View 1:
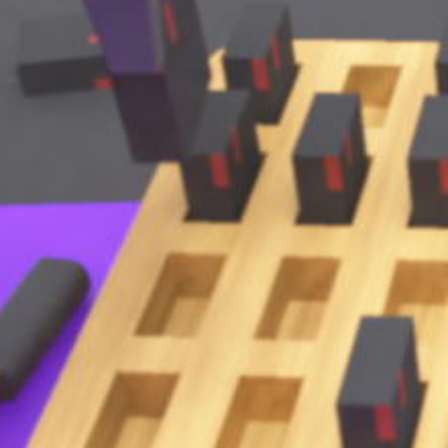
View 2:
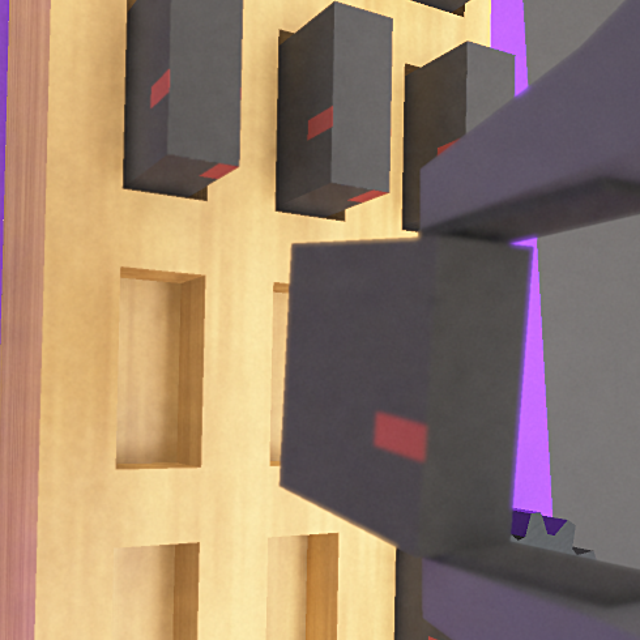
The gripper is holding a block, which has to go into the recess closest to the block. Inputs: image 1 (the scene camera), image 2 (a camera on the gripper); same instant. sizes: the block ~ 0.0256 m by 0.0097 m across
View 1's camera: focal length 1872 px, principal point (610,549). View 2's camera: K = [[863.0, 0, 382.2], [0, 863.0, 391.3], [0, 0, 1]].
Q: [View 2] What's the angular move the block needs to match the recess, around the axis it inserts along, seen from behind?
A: 1.6 degrees clockwise
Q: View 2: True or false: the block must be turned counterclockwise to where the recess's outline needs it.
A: False
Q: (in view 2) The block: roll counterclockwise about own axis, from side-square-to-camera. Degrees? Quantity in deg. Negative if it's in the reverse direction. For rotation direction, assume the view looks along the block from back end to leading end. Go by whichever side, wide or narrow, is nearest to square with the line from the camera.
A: 10.1
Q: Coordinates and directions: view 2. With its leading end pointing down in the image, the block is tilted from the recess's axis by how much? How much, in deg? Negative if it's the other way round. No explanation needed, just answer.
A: -7.3
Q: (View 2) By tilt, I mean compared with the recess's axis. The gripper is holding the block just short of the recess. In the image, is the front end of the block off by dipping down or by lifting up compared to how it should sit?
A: up
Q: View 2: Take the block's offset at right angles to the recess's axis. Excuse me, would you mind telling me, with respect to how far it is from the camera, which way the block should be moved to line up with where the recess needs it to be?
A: Nearer the camera
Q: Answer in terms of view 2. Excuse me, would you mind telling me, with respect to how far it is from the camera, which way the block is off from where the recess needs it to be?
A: Too far from the camera
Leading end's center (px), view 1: (174,118)
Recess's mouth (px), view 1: (181,294)
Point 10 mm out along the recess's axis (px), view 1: (172,251)
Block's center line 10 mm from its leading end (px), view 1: (162,72)
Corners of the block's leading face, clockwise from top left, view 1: (161,75), (213,75), (187,163), (133,163)
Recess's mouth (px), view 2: (161,369)
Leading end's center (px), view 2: (325,367)
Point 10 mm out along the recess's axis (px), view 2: (185,367)
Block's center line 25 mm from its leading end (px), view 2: (464,397)
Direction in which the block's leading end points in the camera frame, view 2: [-0.52, -0.12, 0.85]
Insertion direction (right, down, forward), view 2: [-0.53, 0.00, 0.85]
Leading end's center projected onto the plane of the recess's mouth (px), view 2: (199,374)
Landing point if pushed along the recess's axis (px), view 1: (209,296)
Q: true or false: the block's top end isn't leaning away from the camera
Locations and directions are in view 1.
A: true
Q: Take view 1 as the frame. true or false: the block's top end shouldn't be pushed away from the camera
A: false
